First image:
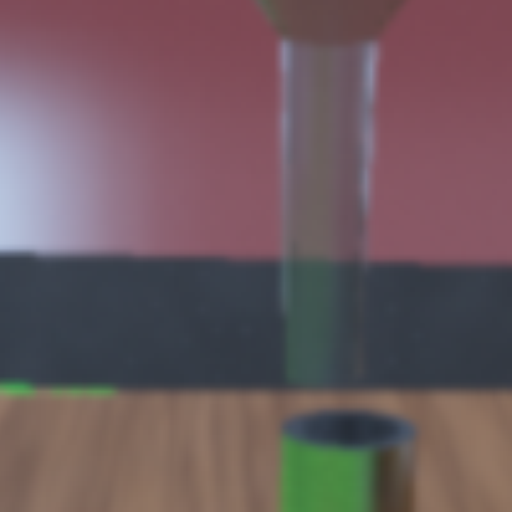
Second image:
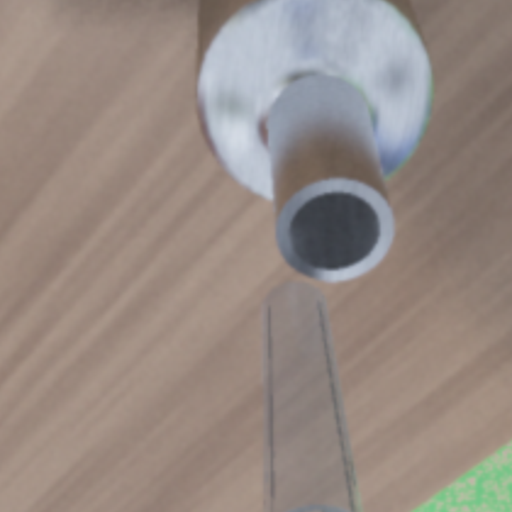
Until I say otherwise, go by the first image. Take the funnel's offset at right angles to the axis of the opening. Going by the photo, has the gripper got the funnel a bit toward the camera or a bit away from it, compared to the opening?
A bit away from the camera, 10.9 mm.
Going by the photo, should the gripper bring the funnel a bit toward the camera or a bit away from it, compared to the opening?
A bit toward the camera, 10.9 mm.
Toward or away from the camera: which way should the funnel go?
Toward the camera
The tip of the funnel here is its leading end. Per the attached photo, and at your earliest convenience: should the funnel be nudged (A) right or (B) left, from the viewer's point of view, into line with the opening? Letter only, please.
A
